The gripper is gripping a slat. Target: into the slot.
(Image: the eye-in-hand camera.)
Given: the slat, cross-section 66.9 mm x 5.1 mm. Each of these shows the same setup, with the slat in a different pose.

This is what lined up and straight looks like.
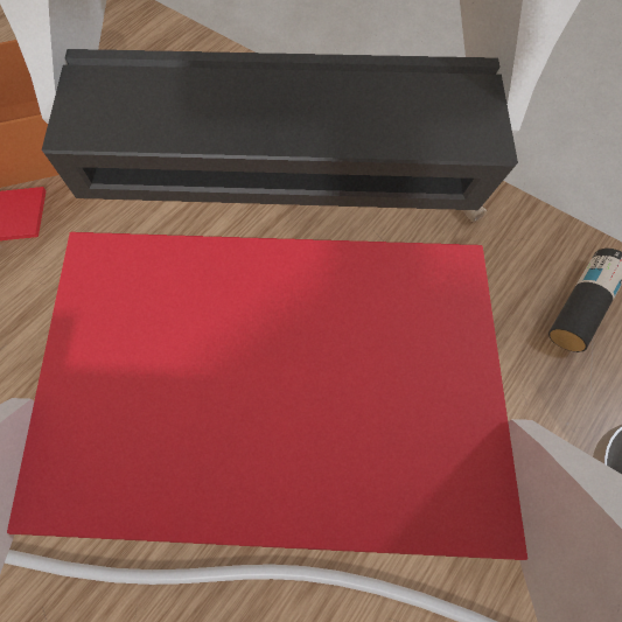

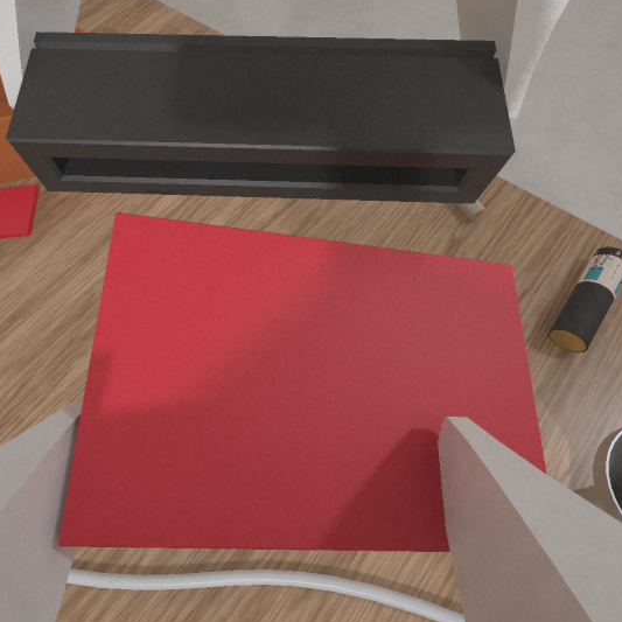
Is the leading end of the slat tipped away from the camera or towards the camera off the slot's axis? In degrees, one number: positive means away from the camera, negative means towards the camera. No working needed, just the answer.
0

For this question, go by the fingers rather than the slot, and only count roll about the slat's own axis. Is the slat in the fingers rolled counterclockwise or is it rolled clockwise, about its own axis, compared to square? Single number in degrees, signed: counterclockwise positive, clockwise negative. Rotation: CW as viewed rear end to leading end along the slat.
-13

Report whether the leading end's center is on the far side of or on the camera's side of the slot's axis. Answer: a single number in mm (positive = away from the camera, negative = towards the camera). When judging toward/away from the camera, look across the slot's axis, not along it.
5.5

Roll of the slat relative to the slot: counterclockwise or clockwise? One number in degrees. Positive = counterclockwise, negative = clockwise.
-13

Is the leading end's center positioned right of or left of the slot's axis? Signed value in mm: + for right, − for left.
11.2
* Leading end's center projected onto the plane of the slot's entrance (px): (322, 193)
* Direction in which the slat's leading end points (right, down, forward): [0.04, -0.93, 0.38]

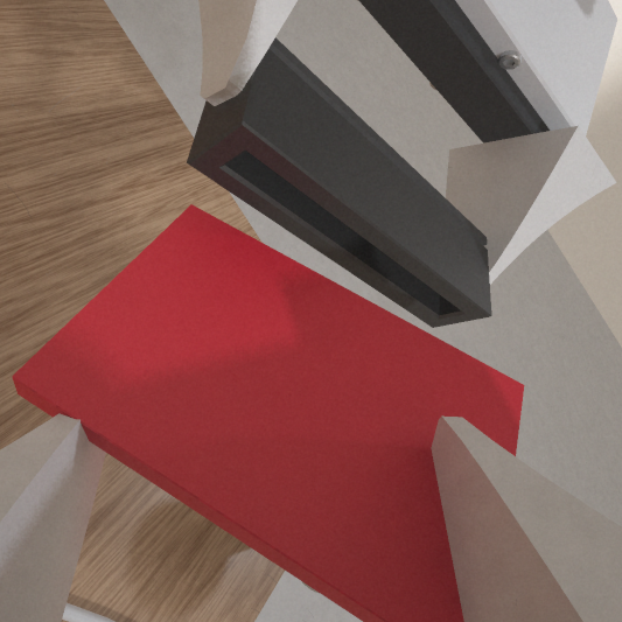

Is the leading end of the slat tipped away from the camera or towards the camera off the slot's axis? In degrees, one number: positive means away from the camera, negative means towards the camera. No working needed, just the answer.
19

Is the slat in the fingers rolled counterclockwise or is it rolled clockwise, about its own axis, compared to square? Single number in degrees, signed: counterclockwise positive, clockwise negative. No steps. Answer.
-14

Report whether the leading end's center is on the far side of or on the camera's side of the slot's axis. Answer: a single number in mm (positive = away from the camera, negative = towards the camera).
-4.0

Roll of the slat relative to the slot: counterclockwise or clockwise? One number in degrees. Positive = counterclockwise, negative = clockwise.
33

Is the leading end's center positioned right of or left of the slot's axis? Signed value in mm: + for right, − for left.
-2.7
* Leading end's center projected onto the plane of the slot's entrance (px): (348, 240)
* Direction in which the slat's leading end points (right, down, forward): [0.45, -0.61, 0.65]

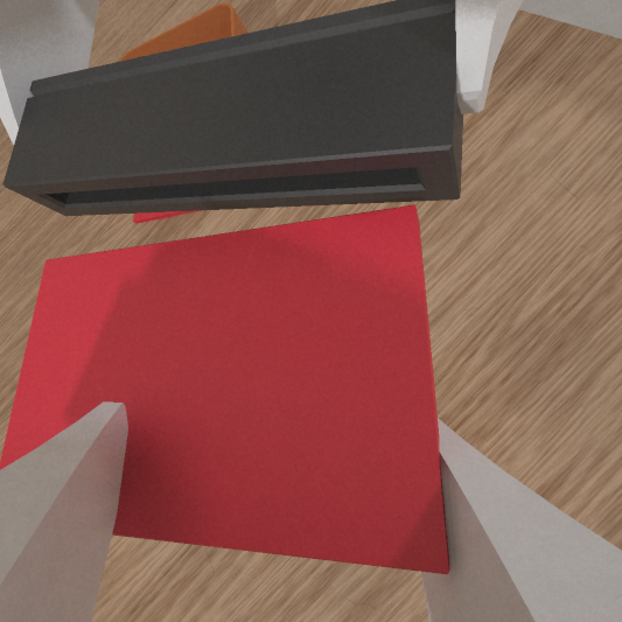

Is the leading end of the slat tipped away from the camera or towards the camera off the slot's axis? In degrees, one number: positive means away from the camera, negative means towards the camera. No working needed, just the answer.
9

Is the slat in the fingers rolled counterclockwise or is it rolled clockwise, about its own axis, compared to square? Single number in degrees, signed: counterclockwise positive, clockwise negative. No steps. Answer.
22

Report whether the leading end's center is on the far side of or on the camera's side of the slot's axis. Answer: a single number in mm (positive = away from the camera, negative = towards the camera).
3.9

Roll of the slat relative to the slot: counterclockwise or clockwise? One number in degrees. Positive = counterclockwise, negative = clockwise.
-2

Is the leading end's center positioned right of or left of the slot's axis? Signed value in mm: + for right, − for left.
2.6
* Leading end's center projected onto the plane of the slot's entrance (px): (215, 204)
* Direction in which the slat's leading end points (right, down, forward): [0.04, -0.93, 0.38]

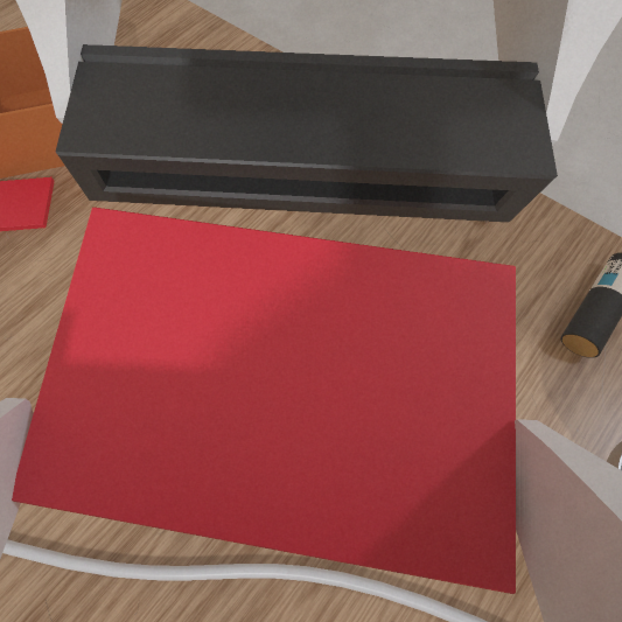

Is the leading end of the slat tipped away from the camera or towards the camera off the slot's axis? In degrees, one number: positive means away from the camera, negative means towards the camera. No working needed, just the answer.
-3

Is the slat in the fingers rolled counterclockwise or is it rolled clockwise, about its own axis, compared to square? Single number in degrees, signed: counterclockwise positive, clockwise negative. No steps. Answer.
0

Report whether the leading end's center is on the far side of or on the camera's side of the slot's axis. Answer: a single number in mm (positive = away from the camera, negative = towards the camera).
0.3

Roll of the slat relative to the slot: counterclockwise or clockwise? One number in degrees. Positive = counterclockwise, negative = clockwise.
0

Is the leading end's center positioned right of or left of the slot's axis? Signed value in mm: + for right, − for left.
0.1
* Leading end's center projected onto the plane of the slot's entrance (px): (299, 191)
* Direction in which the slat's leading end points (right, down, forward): [0.16, -0.94, 0.29]

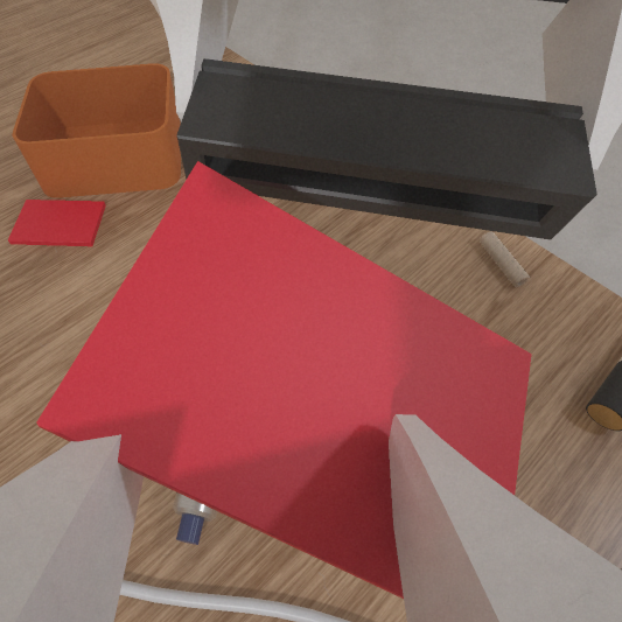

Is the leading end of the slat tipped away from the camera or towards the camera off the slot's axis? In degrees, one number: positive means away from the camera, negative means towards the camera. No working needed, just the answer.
4

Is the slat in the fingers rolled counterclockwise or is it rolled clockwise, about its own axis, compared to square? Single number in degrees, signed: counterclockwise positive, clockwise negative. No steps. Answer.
-22

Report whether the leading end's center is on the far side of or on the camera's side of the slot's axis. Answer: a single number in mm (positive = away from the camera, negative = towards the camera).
-3.8

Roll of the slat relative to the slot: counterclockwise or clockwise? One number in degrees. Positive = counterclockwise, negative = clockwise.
-20

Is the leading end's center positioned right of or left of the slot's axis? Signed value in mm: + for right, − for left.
0.6
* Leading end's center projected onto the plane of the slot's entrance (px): (374, 178)
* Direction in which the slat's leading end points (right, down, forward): [0.37, -0.80, 0.47]

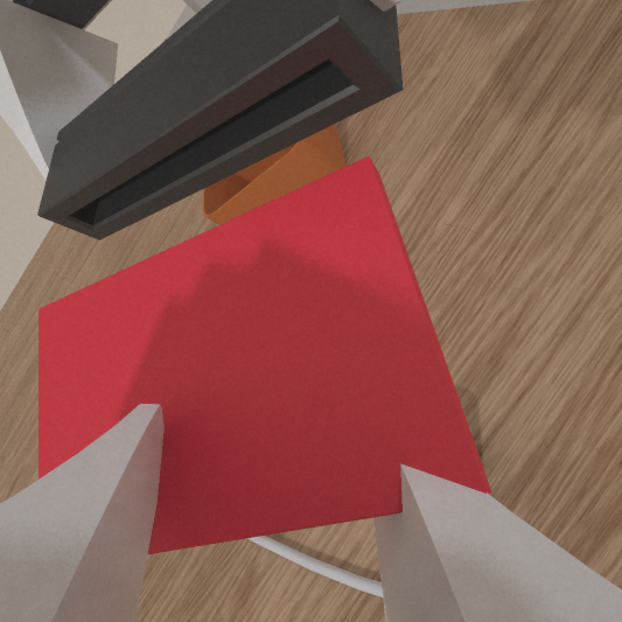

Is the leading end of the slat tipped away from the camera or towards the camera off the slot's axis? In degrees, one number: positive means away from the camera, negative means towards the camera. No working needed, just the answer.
5

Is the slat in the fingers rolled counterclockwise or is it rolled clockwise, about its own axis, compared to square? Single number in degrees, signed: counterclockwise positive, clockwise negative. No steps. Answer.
28

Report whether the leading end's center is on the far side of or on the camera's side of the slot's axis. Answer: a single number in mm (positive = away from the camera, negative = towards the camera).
2.5

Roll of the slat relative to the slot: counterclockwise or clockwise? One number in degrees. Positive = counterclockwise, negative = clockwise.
-13

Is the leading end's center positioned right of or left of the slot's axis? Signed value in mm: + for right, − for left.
3.2
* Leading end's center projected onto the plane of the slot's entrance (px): (195, 178)
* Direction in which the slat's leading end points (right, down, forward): [-0.19, -0.89, 0.41]

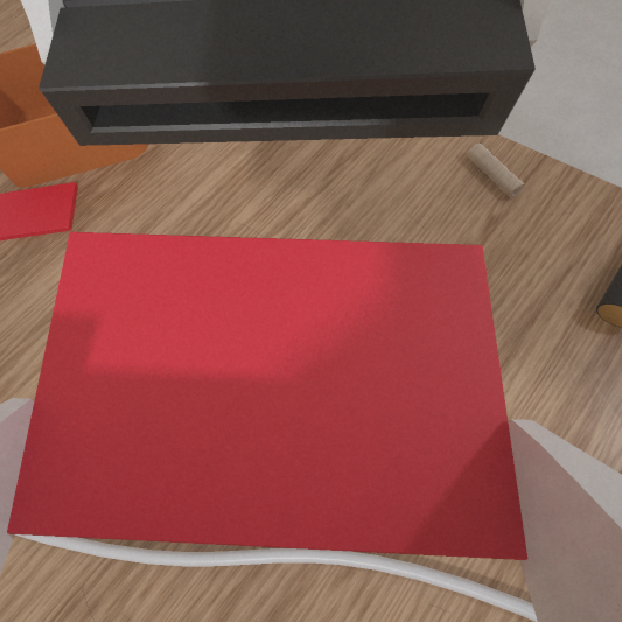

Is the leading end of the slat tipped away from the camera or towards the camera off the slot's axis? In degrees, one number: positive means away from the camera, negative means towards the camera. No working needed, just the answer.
0

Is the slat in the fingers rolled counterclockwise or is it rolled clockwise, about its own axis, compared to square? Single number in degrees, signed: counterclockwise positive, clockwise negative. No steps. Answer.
0

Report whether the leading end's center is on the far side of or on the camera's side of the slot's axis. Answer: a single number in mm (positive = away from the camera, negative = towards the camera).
7.2

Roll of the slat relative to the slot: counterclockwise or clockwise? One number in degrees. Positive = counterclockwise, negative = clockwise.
-5

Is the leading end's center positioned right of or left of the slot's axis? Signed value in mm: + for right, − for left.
0.2
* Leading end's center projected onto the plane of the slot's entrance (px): (276, 140)
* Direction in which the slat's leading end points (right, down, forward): [0.04, -0.93, 0.38]
